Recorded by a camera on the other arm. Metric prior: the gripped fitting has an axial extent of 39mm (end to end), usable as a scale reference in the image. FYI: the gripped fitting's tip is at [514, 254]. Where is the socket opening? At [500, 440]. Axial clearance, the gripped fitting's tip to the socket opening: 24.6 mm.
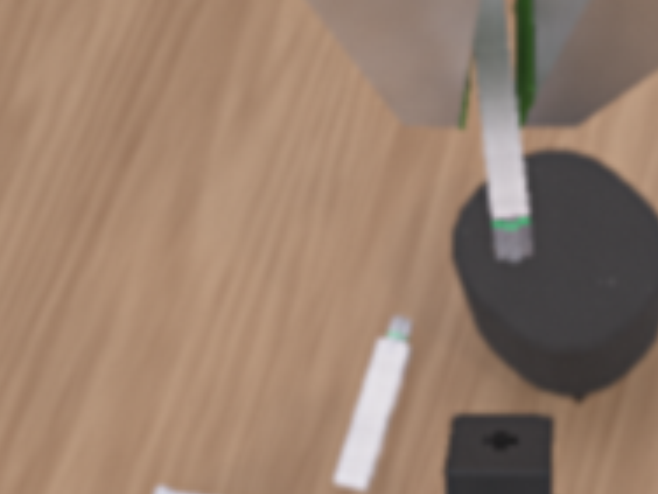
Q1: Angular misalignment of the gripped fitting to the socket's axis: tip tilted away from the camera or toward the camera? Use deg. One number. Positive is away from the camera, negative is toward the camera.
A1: -4.1
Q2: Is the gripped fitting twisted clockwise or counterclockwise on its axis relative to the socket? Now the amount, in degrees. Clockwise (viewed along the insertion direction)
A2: Can't tell exactly from this view: somewhere between 22.0° clockwise and 22.0° counterclockwise. A closer look or another angle would help.
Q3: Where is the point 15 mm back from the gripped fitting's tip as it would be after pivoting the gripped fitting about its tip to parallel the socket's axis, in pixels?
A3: [512, 132]
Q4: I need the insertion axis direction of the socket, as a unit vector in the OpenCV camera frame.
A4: [-0.02, 0.88, 0.48]
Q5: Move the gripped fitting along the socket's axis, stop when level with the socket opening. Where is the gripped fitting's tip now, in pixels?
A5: [517, 430]
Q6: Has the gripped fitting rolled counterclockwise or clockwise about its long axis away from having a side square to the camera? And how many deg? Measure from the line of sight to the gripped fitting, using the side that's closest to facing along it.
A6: Hard to tell from this view: somewhere between 25.0° clockwise and 20.0° counterclockwise. A closer look or another angle would help.
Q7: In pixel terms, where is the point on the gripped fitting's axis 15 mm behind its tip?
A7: [500, 130]
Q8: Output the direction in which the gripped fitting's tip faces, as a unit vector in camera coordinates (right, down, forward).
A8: [0.08, 0.90, 0.42]
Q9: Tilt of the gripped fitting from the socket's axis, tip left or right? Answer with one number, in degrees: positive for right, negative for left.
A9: 5.4
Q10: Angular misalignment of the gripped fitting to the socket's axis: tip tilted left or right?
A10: right
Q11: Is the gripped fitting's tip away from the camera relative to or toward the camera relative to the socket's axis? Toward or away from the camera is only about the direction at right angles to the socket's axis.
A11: away
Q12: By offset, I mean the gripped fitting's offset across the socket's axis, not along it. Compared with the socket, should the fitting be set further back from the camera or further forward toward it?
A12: Further forward
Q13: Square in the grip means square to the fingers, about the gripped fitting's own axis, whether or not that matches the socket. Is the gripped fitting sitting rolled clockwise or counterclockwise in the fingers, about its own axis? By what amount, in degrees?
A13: Hard to tell from this view: probably between 33.0° clockwise and 11.0° counterclockwise. A closer look or another angle would help.
